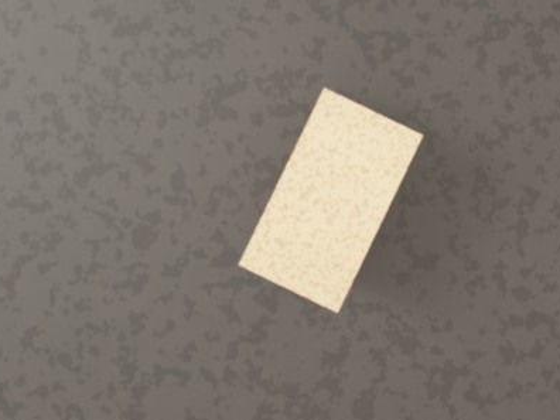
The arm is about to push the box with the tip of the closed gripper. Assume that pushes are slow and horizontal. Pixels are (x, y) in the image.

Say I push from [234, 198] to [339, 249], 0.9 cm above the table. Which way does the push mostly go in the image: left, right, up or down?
right

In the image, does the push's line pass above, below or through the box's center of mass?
Below it

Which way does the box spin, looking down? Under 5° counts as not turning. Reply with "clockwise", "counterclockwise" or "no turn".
counterclockwise
